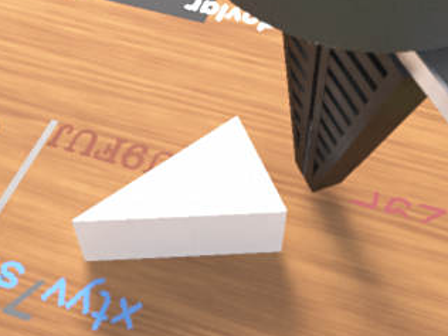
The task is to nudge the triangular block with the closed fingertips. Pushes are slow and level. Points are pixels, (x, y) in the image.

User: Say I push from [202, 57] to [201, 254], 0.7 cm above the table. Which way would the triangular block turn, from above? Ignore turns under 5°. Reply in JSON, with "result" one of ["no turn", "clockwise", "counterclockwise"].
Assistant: {"result": "clockwise"}
